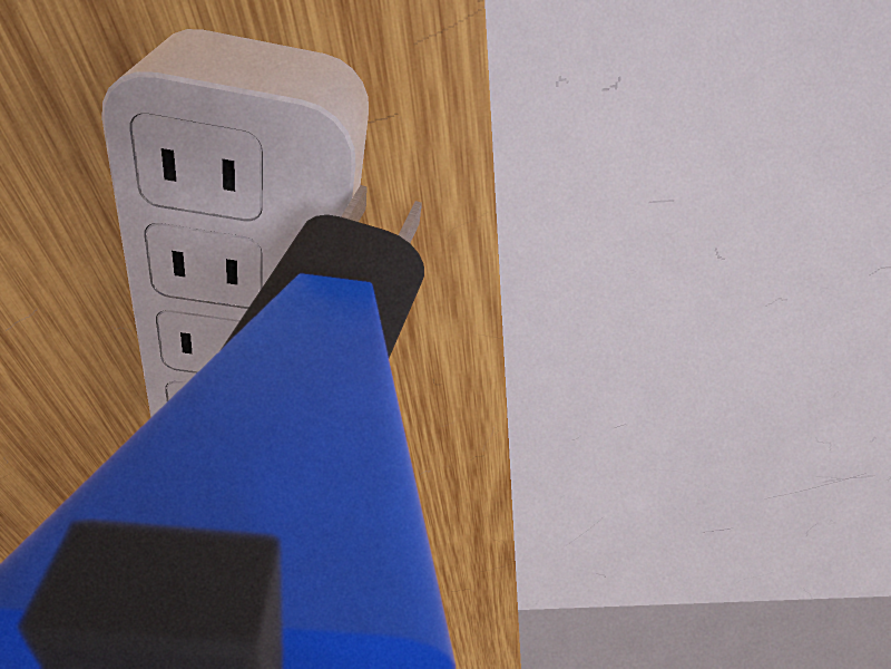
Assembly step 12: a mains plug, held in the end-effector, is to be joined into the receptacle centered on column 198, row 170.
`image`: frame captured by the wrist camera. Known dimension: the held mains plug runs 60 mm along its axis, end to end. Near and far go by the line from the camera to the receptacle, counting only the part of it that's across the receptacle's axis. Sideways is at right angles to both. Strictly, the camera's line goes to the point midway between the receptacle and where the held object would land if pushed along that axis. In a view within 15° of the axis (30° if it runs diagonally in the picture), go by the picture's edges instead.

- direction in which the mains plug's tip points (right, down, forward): [0.27, -0.73, 0.63]
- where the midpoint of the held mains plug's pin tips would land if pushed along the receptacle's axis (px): [391, 199]
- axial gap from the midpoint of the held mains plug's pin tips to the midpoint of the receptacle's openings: 2.3 mm
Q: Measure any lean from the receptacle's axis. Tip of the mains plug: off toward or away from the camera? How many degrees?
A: Toward, 15°
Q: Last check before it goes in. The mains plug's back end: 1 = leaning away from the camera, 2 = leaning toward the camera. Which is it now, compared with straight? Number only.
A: 1
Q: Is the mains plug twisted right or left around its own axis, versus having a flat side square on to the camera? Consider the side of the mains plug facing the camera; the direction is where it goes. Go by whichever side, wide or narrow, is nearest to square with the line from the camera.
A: left
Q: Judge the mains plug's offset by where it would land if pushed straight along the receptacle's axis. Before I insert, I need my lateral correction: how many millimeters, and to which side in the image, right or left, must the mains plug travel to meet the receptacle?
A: 40.3 mm, left
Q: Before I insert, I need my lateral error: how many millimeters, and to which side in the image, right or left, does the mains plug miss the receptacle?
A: 40.3 mm, right
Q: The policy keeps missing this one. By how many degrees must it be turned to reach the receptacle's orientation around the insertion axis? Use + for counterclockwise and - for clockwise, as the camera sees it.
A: -2°
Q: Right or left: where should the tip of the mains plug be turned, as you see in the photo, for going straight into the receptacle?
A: left
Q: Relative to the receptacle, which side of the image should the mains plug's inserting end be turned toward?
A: Left
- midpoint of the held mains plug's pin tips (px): [390, 204]
